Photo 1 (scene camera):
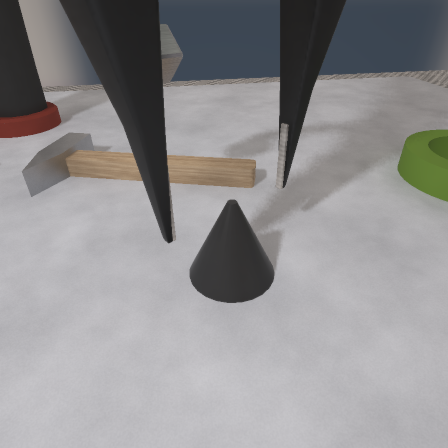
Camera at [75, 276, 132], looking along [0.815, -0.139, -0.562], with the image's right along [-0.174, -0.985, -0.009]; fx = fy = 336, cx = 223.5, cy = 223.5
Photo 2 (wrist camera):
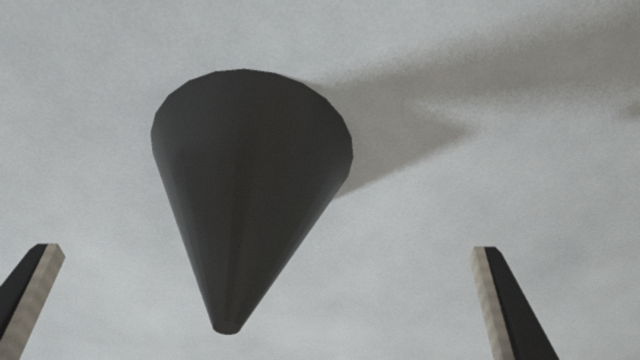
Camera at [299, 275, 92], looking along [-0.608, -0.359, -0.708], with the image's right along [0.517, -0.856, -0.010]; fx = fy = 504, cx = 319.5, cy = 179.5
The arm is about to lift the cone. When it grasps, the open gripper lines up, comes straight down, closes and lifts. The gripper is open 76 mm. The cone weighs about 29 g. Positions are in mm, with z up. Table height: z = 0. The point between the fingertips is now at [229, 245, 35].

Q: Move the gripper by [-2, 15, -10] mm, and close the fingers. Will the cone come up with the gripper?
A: No.
